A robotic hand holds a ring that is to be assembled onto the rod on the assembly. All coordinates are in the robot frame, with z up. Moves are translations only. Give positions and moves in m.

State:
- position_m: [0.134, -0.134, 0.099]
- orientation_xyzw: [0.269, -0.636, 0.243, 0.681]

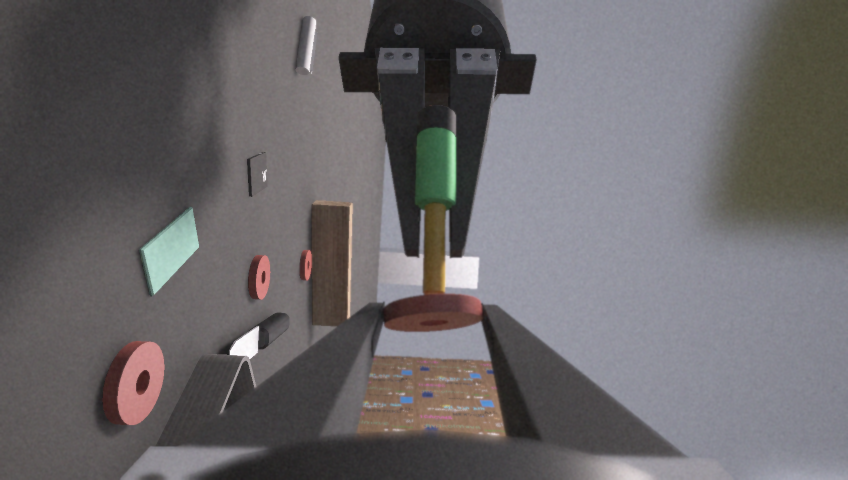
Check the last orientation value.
[0.269, -0.636, 0.243, 0.681]
